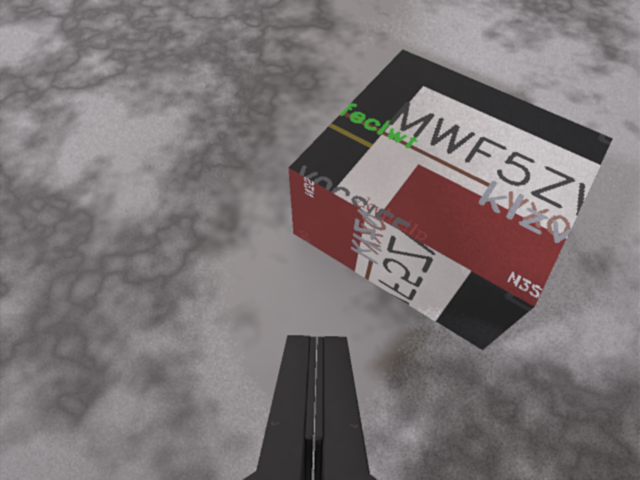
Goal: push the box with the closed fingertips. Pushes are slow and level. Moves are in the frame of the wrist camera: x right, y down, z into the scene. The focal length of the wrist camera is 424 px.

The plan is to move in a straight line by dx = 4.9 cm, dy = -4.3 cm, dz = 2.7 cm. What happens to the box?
It slides, and turns counterclockwise by about 25° (seen from above).
